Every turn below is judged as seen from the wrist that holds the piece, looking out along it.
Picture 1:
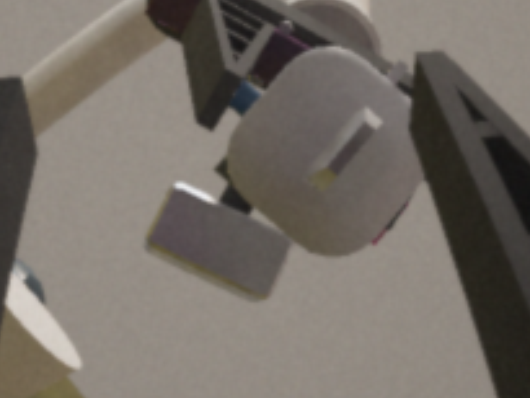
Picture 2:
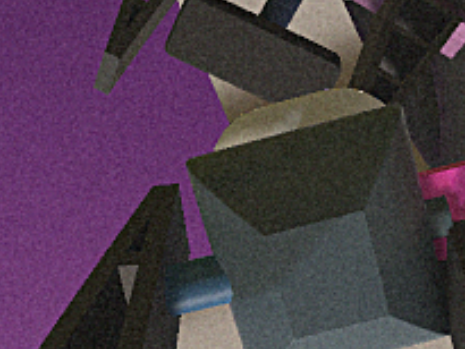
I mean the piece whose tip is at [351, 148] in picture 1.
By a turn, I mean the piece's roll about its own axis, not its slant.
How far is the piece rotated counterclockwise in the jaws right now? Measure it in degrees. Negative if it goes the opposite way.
11

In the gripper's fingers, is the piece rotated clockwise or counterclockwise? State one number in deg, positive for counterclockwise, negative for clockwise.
11

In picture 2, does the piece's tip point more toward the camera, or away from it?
away
